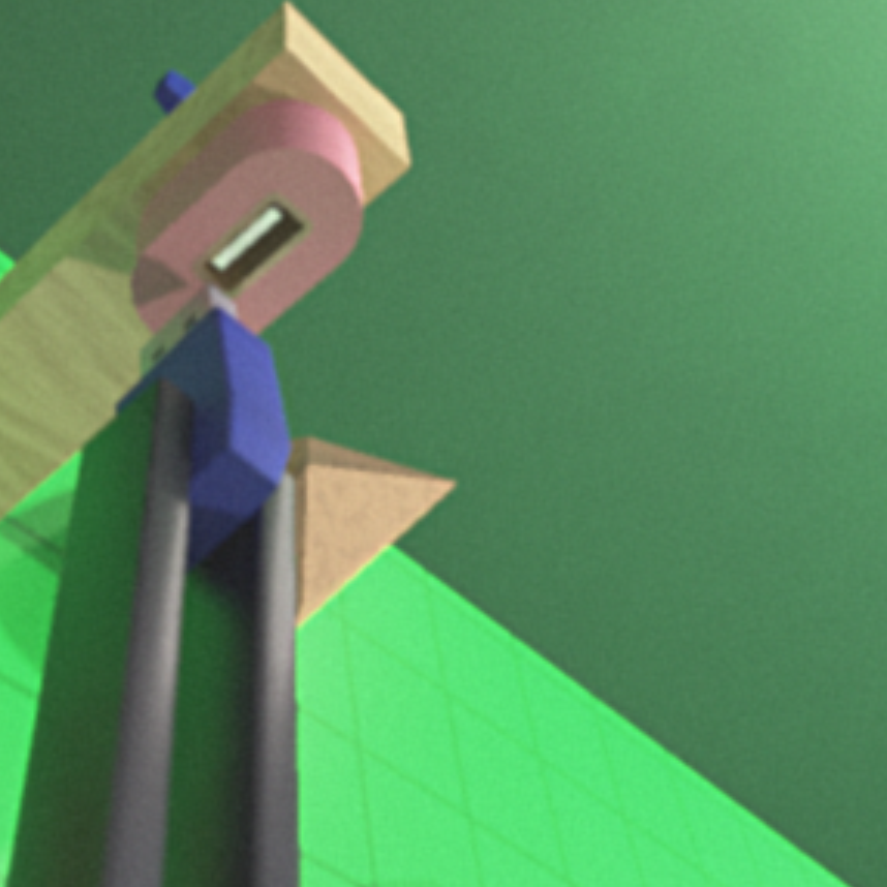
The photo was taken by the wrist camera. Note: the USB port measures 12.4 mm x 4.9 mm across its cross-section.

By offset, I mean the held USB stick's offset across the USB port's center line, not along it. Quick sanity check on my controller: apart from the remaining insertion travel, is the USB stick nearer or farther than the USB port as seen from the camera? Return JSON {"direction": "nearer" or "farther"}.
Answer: {"direction": "farther"}
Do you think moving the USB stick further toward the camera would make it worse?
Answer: No
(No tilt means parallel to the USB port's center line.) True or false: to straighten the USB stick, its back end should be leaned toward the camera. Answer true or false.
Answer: false
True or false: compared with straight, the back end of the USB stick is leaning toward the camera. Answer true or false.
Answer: true
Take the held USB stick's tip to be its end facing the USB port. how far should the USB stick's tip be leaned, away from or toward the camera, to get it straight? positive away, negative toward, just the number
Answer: -6°
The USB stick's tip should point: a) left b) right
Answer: b
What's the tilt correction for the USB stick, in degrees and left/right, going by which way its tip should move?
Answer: 5° right
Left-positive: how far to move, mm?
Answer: -7.0 mm
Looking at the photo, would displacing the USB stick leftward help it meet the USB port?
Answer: No
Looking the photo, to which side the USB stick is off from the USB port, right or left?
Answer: Left
